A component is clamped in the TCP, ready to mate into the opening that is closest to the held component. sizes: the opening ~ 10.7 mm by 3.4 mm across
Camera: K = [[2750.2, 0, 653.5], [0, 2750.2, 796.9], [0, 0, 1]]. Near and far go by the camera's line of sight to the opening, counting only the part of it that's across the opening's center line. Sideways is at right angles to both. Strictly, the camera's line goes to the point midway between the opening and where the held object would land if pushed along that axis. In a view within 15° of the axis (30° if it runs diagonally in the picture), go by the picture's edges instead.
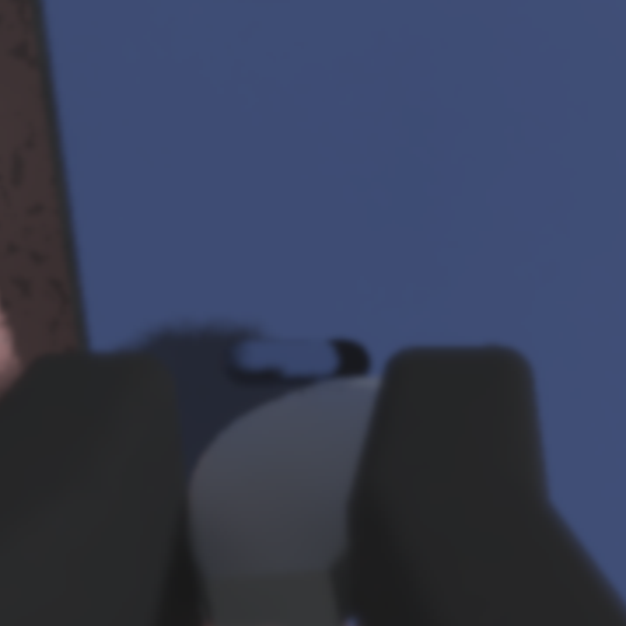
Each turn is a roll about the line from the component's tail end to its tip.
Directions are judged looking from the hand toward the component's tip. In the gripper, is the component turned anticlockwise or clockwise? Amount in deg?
5° anticlockwise
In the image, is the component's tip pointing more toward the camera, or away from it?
away
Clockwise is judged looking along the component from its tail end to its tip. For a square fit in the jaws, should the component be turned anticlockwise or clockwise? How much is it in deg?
5° clockwise
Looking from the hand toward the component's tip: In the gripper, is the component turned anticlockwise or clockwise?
anticlockwise
